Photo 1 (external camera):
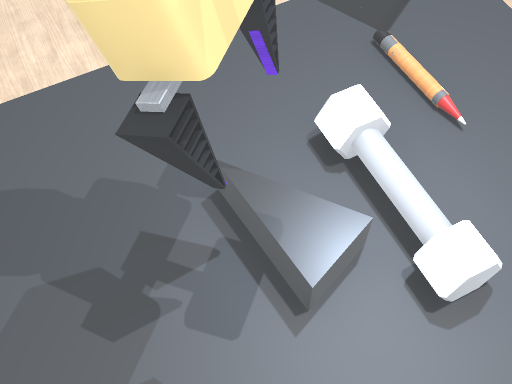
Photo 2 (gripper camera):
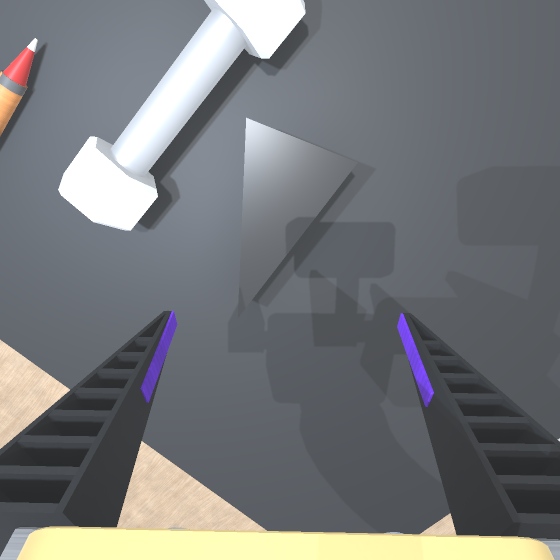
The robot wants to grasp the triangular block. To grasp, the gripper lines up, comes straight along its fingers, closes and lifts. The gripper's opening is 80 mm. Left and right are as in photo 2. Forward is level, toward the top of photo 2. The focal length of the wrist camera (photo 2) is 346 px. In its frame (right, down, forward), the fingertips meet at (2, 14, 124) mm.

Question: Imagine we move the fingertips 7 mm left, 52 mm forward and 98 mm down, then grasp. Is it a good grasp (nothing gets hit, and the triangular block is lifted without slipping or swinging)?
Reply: No.

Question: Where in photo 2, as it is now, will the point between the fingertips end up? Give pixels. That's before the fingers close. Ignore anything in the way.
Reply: (275, 171)

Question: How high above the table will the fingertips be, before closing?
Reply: 37 mm
